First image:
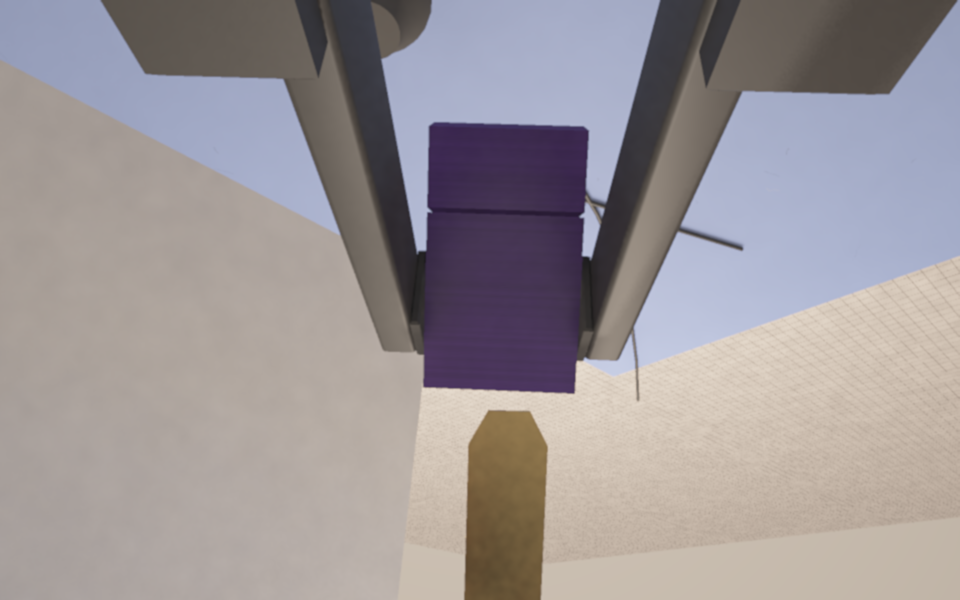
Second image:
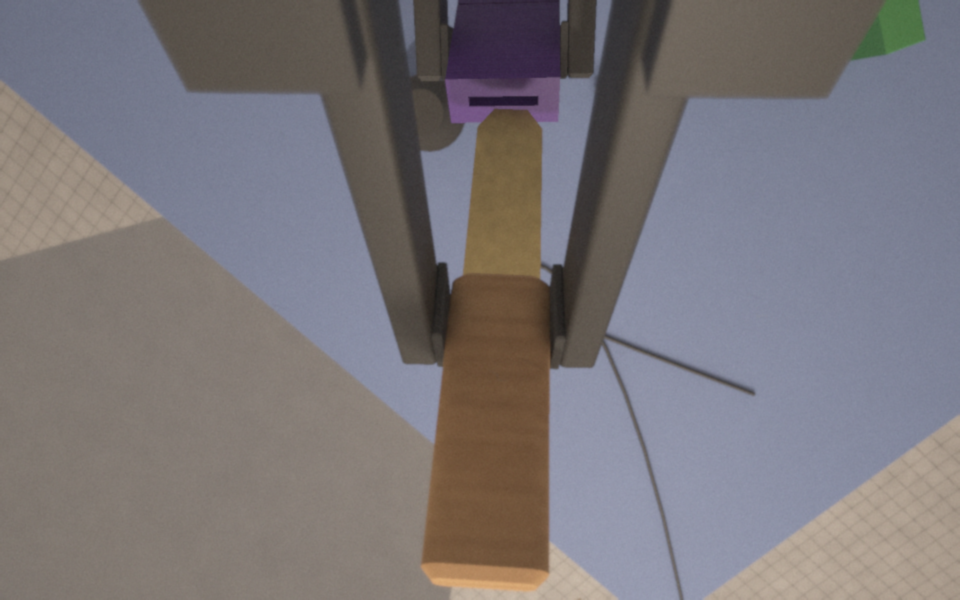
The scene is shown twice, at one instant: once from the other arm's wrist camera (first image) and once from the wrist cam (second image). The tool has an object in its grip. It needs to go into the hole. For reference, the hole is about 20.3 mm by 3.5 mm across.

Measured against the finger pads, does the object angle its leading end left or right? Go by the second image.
right

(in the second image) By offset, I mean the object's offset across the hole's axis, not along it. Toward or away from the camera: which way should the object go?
Away from the camera

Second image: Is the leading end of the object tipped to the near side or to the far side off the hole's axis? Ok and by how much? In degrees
0°

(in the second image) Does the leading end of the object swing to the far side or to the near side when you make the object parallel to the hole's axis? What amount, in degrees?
0°

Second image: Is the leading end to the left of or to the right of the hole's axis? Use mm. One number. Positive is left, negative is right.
-2.3

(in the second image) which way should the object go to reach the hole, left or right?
left

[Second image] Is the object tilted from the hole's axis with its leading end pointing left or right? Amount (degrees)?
0°

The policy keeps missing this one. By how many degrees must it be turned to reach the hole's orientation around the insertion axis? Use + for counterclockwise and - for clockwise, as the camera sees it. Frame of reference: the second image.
3°

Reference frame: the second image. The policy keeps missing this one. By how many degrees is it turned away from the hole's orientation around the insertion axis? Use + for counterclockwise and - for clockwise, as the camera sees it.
-3°
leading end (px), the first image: (509, 410)
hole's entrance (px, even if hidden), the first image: (499, 381)
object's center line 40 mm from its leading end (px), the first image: (503, 577)
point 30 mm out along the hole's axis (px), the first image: (494, 507)
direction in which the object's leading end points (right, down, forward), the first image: [0.03, -0.99, -0.13]
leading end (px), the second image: (510, 109)
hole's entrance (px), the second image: (503, 101)
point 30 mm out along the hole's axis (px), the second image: (497, 175)
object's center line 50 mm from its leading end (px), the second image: (503, 250)
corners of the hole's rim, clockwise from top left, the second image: (468, 96), (538, 95), (538, 105), (469, 106)
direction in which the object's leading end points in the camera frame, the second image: [0.06, -0.84, 0.55]
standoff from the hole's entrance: 6.1 mm
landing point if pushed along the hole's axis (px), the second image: (511, 95)
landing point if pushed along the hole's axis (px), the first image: (510, 384)
